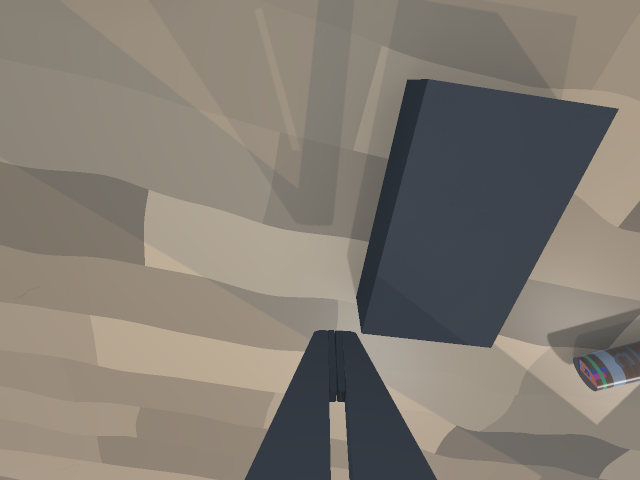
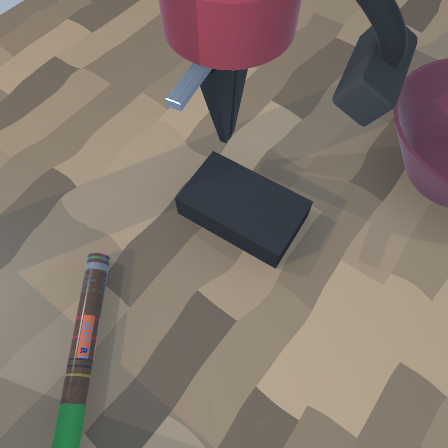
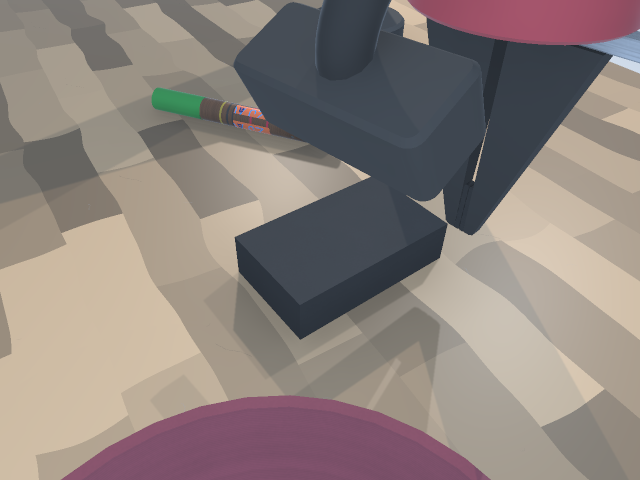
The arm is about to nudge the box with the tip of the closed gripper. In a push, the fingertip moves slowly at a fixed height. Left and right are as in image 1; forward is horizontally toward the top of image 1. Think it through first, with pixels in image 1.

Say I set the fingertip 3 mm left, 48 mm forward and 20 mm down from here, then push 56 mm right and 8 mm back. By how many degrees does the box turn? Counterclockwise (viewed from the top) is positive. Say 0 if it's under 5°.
Center of mass: [453, 227]
Path: [327, 189] to [485, 210]
Looking along the push, its line passes 8 mm left of the center of mass.
Pushing on the left turns it clockwise.
Answer: -27
